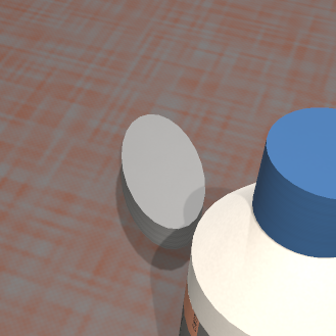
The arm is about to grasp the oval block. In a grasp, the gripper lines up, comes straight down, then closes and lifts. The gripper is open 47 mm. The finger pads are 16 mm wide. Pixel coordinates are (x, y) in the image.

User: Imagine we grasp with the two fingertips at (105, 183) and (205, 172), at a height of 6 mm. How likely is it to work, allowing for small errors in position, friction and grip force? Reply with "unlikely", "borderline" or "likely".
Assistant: likely
